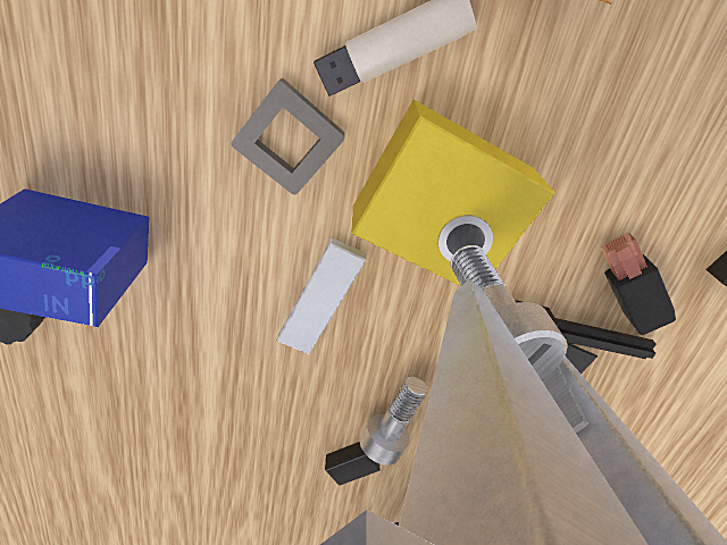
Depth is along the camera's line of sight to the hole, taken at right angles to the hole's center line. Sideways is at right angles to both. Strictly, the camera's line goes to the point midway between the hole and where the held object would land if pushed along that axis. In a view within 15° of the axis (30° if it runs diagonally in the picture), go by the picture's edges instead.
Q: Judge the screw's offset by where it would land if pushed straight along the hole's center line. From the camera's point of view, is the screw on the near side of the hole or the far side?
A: The near side.

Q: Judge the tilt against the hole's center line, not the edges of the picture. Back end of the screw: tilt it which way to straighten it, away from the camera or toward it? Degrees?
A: Toward the camera, 14.2°

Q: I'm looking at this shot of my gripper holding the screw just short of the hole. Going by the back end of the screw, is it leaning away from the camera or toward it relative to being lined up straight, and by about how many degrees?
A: Away from the camera, 14.2°

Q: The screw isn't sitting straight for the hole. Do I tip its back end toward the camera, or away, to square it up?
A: Toward

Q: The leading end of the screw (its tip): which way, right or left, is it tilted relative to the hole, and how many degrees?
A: Left, 6.9°

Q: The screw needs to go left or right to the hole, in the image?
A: Right

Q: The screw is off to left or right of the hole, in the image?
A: Left

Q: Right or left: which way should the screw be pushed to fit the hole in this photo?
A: It should be pushed to the right.
